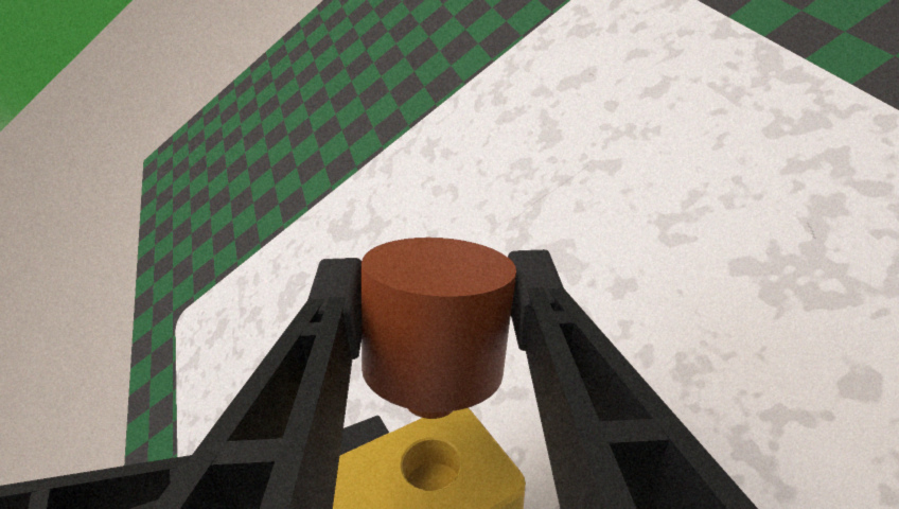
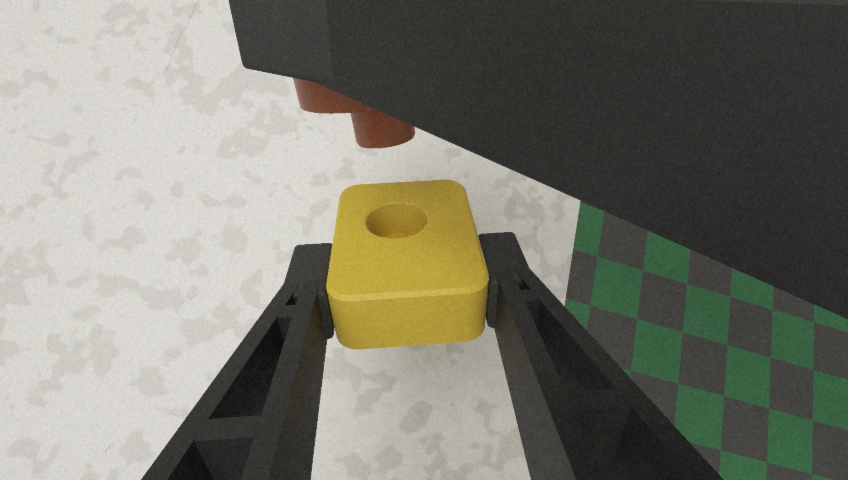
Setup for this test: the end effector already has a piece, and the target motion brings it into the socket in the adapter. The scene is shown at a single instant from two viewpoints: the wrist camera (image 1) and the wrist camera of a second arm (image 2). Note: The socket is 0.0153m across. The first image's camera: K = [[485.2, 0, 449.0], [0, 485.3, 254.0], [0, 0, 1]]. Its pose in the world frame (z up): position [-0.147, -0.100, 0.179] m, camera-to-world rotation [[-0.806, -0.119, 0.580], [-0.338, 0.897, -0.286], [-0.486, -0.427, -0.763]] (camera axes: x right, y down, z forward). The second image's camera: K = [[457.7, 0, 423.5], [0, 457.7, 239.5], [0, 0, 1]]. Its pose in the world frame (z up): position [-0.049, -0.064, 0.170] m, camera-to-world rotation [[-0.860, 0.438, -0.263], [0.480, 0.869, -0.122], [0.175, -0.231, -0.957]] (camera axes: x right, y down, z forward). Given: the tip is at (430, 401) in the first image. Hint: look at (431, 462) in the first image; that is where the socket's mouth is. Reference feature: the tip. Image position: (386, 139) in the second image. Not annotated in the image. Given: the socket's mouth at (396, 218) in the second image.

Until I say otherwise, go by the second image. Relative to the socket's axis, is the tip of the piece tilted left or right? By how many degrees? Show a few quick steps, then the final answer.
Tip at (386, 139)
10 mm back along its center line: (378, 93)
If it were straight, that would be at (382, 95)
The difference has a component of 4.0 px left
At about 4.72 px/mm, that's 4.0 / 4.72 = 0.8 mm
Its rear end leans asin(0.8 / 10) = 5° that way, so its tip points right
Final answer: Right, 5°
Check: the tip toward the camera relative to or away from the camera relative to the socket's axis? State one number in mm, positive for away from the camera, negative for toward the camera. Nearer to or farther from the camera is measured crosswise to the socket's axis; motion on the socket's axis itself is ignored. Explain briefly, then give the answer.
The second image: tip at (386, 139), socket at (396, 218)
The first image: tip at (430, 401), socket at (431, 462)
Let g be the gap along the axis, d the offset away from the second image's camera, and s the offset to the right in the second image
s ≈ -1.0 mm
In the second image it looks 17.9 mm out along the axis: 0.82 g + 0.57 d = 17.9
In the first image it looks 0.8 mm across the axis (right is positive): 0.89 d + 0.45 s = 0.8
Solving: g = 20.9 mm, d = 1.4 mm
Final answer: 1.4
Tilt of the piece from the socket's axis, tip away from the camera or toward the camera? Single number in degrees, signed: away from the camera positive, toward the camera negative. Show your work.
Tip at (386, 139)
10 mm back along its center line: (378, 93)
If it were straight, that would be at (382, 95)
The difference has a component of 2.6 px away from the camera
At about 1.65 px/mm, that's 2.6 / 1.65 = 1.6 mm
Its rear end leans asin(1.6 / 10) = 9° that way, so its tip points toward the camera
Final answer: -9
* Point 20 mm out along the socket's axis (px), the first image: (427, 408)
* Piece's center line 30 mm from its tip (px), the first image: (437, 290)
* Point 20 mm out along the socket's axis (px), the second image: (391, 145)
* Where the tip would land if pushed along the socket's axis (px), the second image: (392, 215)
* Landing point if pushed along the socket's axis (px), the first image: (434, 457)
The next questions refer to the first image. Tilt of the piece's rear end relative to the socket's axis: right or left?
Right
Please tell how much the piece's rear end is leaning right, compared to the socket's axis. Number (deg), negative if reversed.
6
